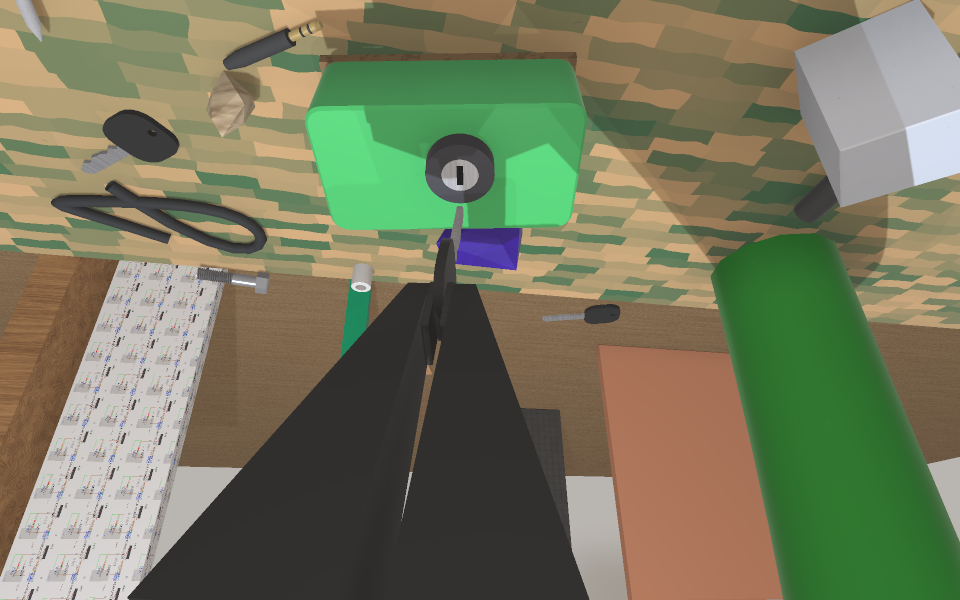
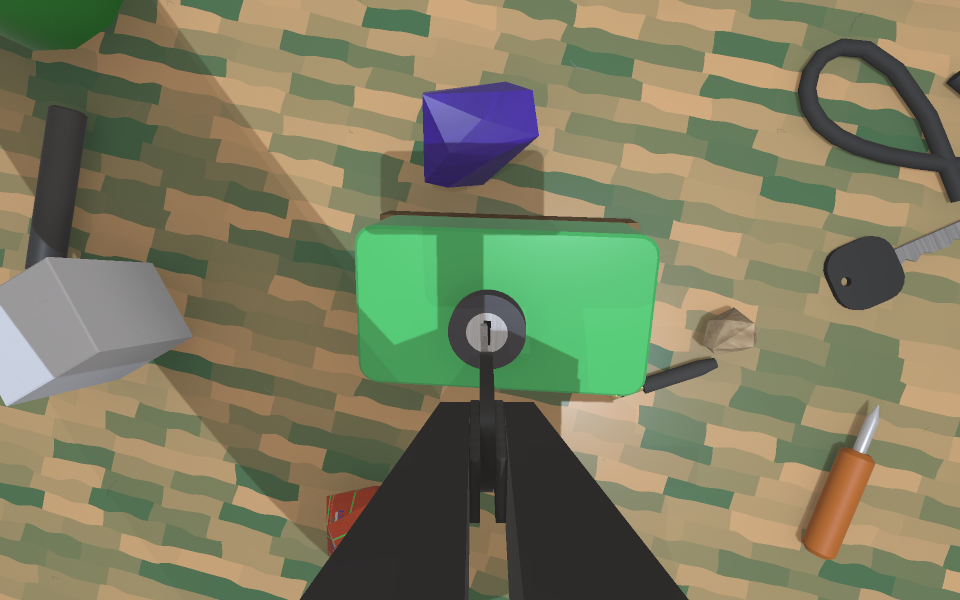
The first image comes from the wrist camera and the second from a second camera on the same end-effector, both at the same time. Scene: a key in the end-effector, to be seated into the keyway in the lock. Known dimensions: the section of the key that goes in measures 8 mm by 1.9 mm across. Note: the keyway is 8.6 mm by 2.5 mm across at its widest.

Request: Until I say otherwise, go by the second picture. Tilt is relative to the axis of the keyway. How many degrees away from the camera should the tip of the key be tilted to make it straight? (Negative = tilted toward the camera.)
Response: 8°

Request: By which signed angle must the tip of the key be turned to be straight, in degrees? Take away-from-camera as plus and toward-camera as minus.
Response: +8°

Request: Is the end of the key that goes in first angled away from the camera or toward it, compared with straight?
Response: toward

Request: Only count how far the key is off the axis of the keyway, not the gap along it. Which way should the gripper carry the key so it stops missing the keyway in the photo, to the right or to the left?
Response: It should carry it to the right.

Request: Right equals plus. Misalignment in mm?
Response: -1.3 mm

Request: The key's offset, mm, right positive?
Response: -1.3 mm

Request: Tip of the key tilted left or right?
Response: Left

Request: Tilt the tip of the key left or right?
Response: Right

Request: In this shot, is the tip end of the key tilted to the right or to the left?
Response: It's tilted to the left.

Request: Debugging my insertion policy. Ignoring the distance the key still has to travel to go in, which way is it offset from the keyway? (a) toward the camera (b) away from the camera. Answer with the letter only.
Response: a

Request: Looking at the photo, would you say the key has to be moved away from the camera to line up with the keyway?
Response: Yes

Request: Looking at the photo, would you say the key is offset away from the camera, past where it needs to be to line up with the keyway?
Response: No
